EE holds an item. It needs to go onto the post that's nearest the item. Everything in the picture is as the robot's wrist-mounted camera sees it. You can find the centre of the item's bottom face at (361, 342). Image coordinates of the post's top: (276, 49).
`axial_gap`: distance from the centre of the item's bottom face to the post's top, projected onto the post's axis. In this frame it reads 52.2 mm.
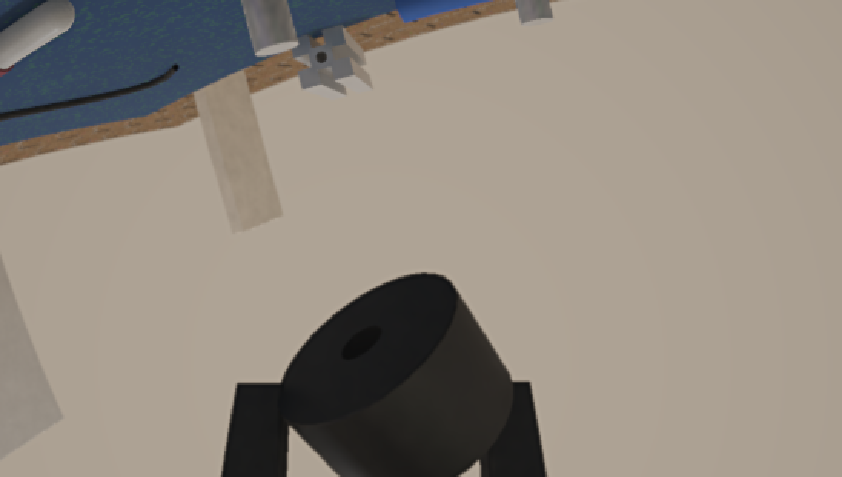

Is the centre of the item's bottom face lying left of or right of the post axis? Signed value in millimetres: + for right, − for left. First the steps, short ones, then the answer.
Leading end at (361, 342), post at (276, 49)
Gap along the axis ≈ 52.2 mm
Pushed straight on, it lands at (280, 40)
Its miss has a component of 5.5 px right
Scale that way ≈ 6.15 px/mm
Offset = 5.5 / 6.15 = 0.9 mm
=> 0.9
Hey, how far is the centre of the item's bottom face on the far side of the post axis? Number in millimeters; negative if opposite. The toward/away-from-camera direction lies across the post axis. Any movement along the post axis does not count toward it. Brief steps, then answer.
Leading end at (361, 342), post at (276, 49)
Gap along the axis ≈ 52.2 mm
Pushed straight on, it lands at (280, 40)
Its miss has a component of 7.4 px closer to the camera
Scale that way ≈ 1.31 px/mm
Offset = 7.4 / 1.31 = 5.6 mm
=> -5.6
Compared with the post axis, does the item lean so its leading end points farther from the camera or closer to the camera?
closer
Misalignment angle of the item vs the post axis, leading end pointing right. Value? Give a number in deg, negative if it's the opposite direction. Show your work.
Leading end at (361, 342)
20 mm back along its center line: (420, 418)
If it were straight, that would be at (388, 442)
The difference has a component of 38.1 px right
At about 5.37 px/mm, that's 38.1 / 5.37 = 7.1 mm
Its tail end leans asin(7.1 / 20) = 21° that way, so its leading end points left
=> -21
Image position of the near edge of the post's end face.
(275, 44)
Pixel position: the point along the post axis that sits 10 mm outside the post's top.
(291, 103)
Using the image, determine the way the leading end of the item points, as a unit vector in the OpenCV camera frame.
[-0.54, -0.69, -0.47]
